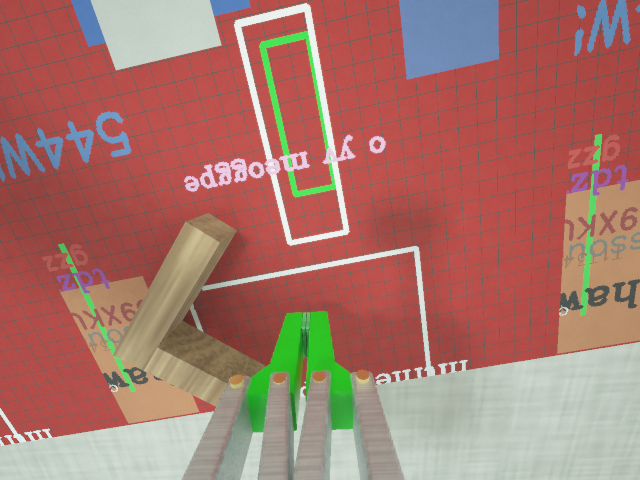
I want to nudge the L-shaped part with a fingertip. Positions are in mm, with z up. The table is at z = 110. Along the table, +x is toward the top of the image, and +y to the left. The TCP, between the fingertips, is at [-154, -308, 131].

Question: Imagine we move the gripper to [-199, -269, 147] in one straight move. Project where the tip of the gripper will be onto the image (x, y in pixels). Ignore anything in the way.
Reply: [233, 419]

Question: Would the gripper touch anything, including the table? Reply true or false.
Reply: false

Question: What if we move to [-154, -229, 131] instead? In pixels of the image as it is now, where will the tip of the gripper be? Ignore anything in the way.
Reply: [162, 326]

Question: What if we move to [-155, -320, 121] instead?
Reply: [329, 316]

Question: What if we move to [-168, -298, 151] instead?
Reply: [285, 375]
